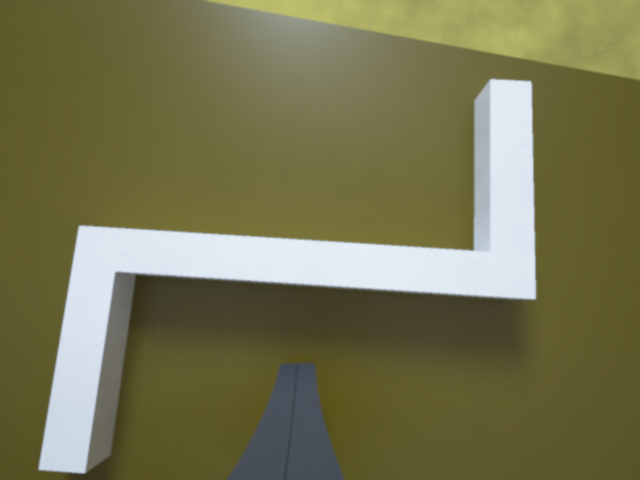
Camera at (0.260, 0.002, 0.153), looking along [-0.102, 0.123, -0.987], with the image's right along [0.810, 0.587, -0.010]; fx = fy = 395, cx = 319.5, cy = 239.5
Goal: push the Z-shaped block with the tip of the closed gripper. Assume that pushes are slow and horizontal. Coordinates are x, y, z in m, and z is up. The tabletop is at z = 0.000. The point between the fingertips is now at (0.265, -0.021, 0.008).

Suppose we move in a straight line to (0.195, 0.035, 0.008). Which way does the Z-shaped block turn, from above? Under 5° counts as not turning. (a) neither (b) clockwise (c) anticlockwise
b
